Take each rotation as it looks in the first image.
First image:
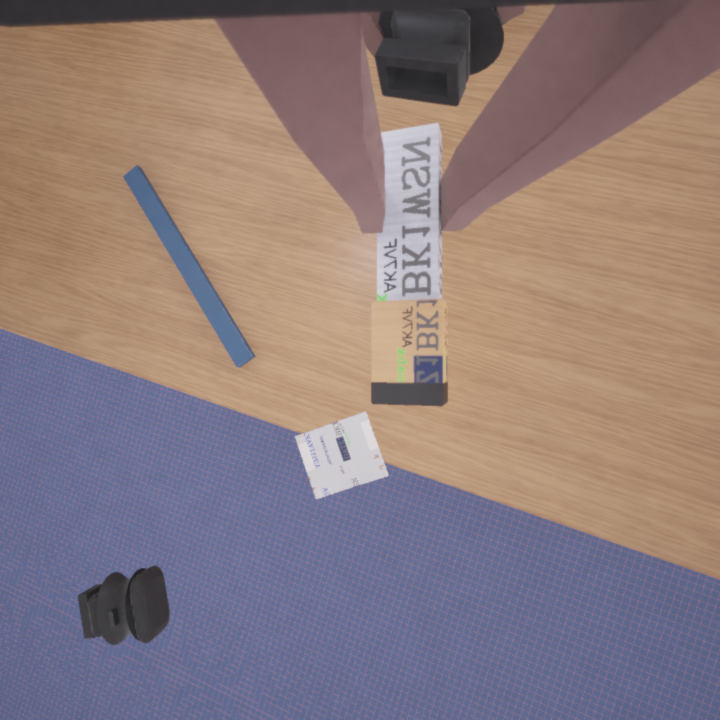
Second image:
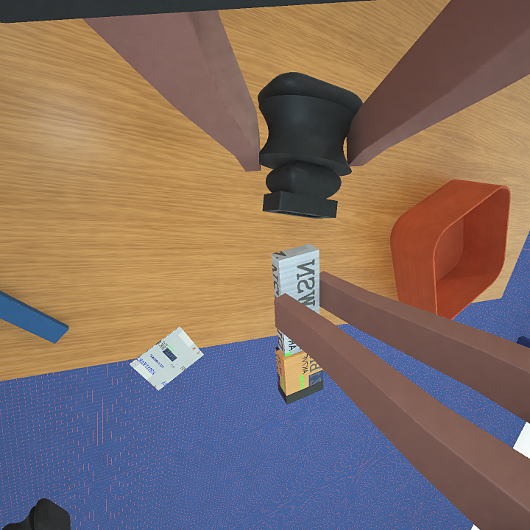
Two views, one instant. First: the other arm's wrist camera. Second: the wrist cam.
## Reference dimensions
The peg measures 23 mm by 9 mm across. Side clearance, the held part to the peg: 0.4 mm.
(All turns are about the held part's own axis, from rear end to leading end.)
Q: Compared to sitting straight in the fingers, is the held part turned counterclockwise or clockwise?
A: clockwise

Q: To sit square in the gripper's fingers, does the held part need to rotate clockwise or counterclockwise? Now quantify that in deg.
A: counterclockwise, 27°
